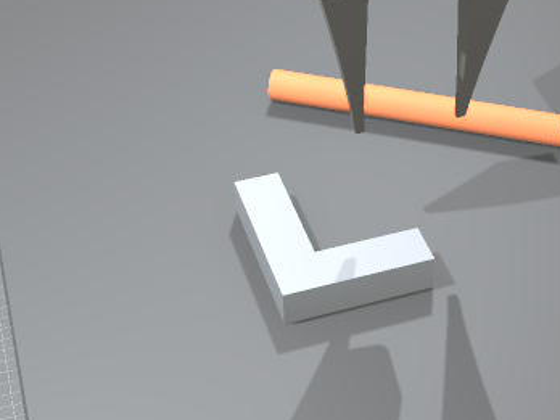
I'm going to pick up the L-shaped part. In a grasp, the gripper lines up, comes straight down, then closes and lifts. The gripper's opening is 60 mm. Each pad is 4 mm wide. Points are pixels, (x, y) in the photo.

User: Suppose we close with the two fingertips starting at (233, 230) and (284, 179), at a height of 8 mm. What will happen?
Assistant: It slips out as the fingers close.
